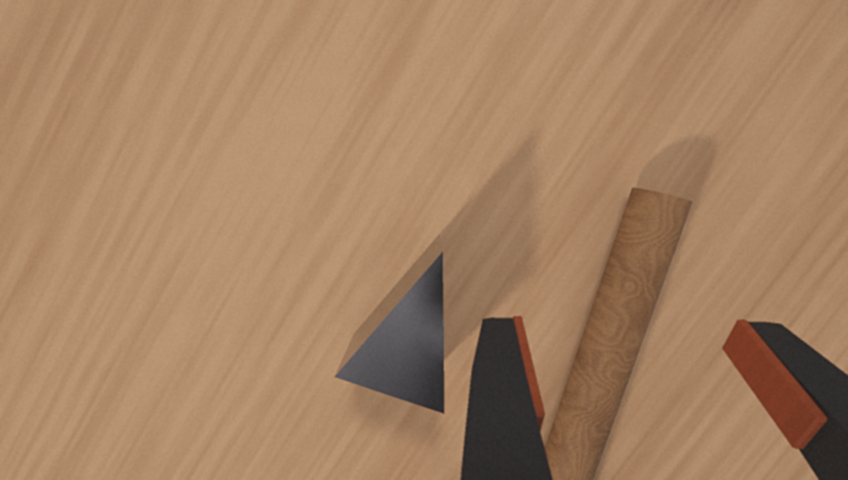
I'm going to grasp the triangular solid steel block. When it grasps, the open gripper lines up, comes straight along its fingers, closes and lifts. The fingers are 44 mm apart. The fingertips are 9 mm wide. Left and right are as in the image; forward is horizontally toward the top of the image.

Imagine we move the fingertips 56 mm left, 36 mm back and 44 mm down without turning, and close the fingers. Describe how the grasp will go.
The fingers miss it, and close on air.

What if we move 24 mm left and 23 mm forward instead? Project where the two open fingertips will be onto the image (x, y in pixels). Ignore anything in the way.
(404, 221) and (620, 224)

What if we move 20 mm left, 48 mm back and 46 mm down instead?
(426, 420) and (560, 422)

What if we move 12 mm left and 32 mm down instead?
(453, 290) and (610, 292)
